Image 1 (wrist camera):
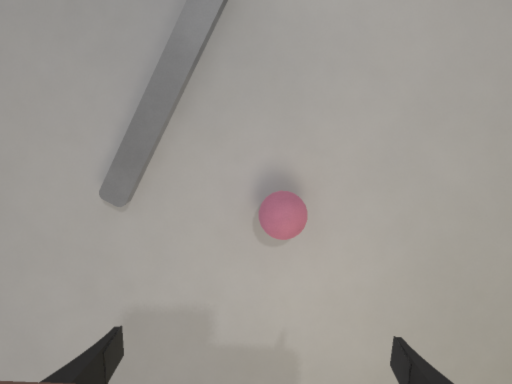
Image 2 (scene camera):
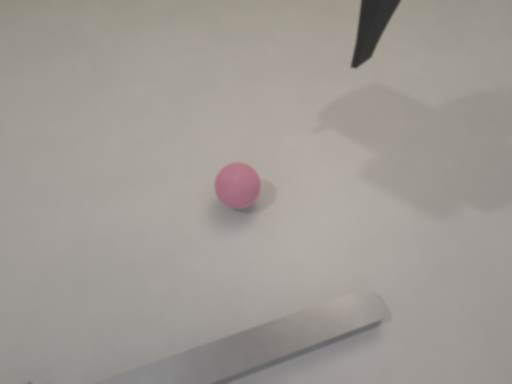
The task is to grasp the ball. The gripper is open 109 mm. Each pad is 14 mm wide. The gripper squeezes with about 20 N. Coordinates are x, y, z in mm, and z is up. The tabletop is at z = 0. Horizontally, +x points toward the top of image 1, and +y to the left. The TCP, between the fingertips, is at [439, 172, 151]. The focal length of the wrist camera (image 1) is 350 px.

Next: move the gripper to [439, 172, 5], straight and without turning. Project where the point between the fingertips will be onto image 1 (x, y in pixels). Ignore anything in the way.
[260, 228]

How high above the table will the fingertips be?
5 mm

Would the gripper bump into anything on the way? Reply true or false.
false

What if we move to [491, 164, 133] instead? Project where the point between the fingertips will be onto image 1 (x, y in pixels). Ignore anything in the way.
[276, 211]

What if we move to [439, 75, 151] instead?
[497, 348]

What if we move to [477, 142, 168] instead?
[344, 280]
